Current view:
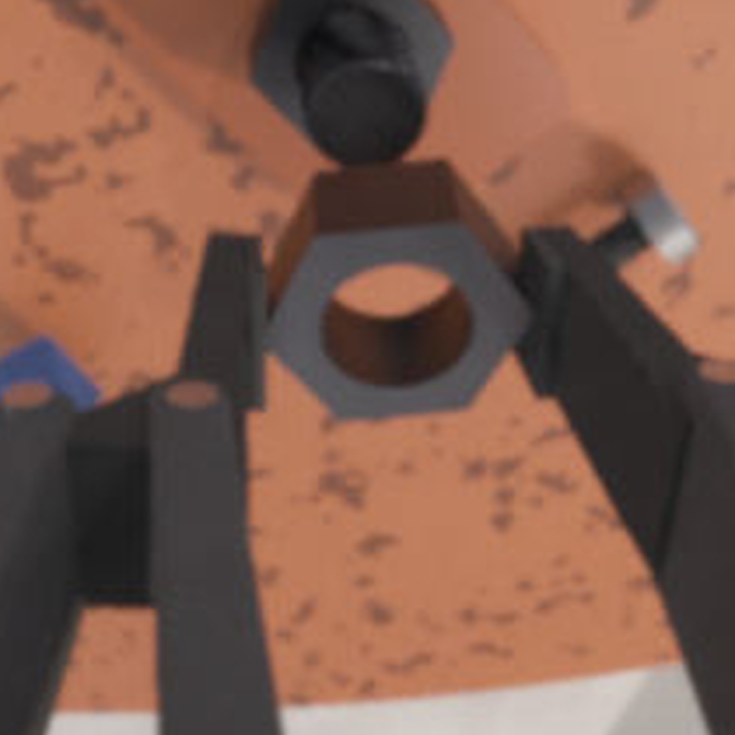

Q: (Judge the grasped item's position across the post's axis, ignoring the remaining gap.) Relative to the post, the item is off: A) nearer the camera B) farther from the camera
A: B
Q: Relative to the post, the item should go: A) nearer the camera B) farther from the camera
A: A
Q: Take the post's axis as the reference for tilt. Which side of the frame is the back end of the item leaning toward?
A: Left
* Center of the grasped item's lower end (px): (389, 258)
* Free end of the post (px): (367, 119)
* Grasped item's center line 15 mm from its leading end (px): (396, 321)
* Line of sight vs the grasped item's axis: 35°
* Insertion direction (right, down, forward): [-0.02, -0.50, 0.86]
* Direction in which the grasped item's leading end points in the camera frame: [0.05, -0.50, 0.86]
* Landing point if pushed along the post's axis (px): (374, 192)
